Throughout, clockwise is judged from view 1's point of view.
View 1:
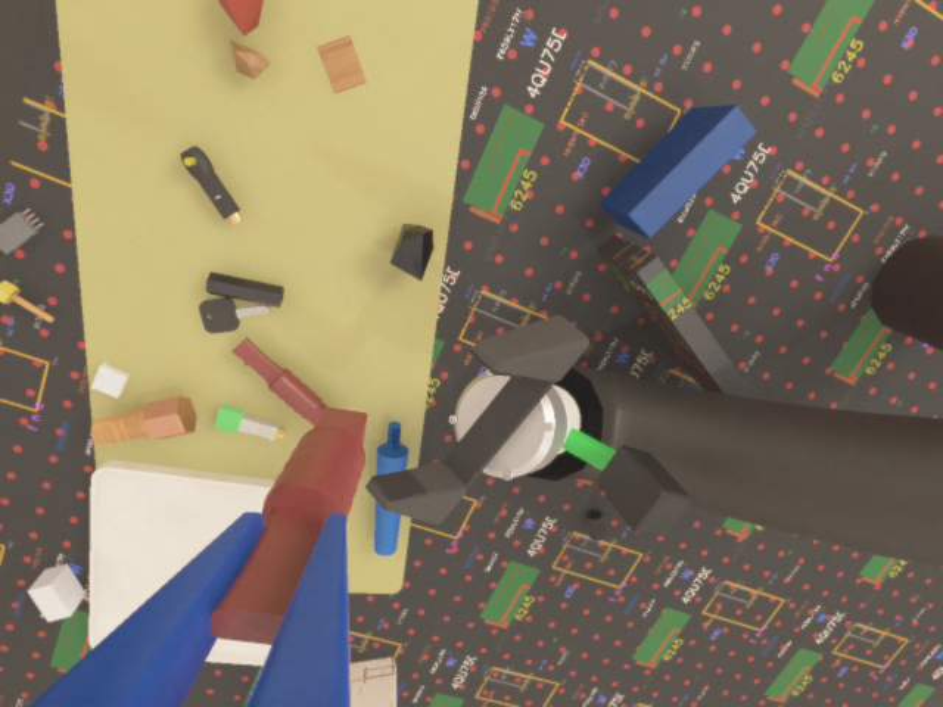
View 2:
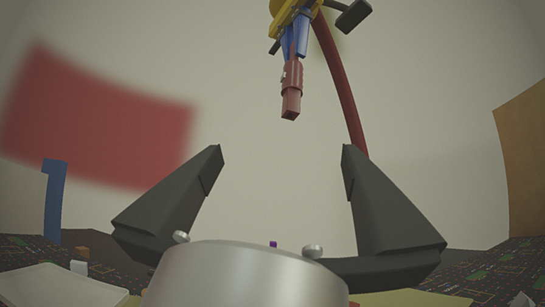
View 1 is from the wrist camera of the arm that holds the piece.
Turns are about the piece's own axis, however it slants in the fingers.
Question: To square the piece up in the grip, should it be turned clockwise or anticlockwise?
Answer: Anticlockwise
